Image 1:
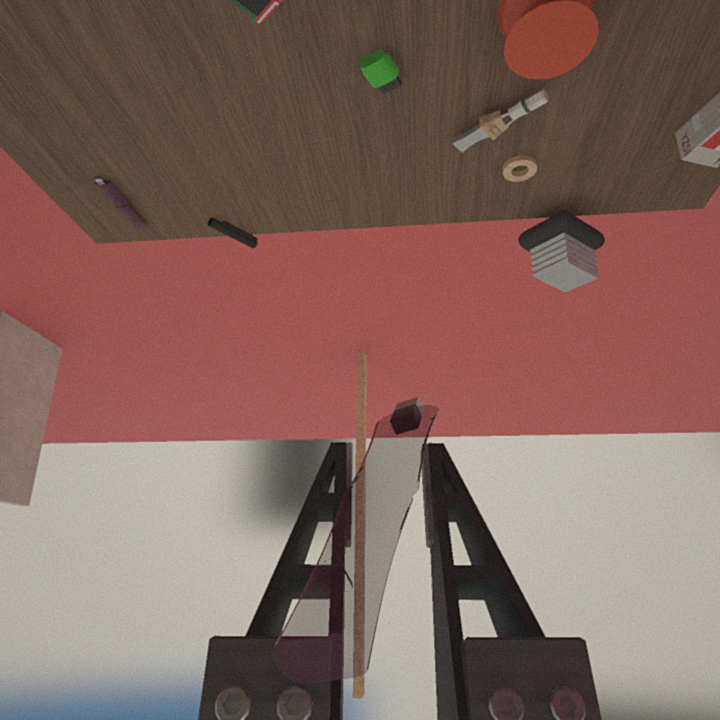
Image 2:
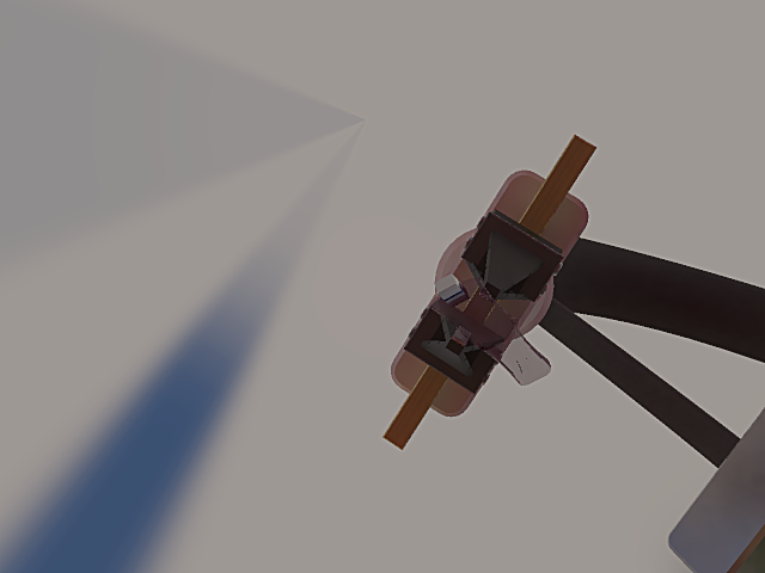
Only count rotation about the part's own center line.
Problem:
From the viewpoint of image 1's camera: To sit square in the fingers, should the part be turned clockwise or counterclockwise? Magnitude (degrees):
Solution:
26° clockwise

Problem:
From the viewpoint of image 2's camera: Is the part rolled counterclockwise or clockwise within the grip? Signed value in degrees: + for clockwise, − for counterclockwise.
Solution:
+26

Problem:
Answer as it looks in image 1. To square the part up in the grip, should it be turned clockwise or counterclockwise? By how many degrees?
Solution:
26° clockwise

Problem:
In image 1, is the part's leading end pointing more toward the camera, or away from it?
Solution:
Away
